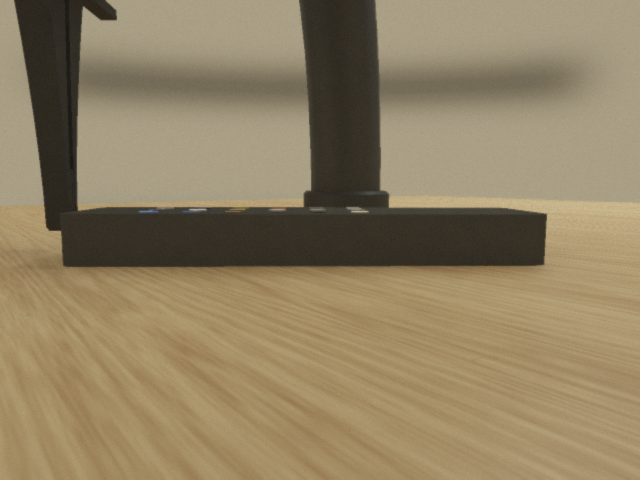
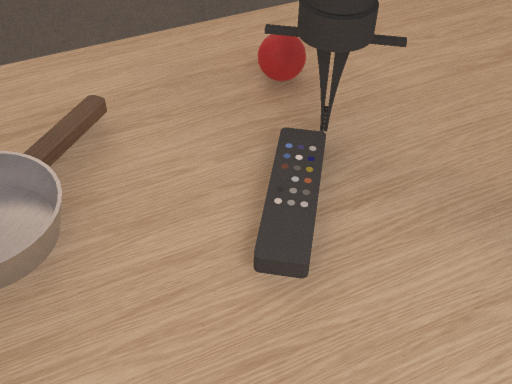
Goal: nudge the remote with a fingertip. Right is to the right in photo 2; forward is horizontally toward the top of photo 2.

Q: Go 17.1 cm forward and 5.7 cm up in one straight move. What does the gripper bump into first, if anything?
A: Nothing
